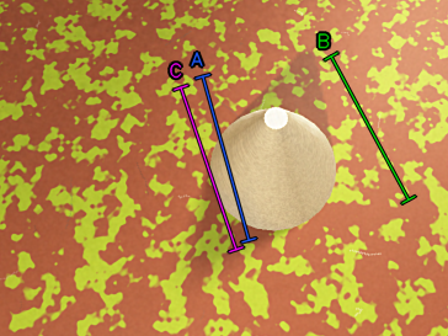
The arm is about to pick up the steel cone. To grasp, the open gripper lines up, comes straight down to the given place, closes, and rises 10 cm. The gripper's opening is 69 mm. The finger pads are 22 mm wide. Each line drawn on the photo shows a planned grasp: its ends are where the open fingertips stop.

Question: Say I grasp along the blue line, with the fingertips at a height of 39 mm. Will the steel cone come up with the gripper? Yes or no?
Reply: No
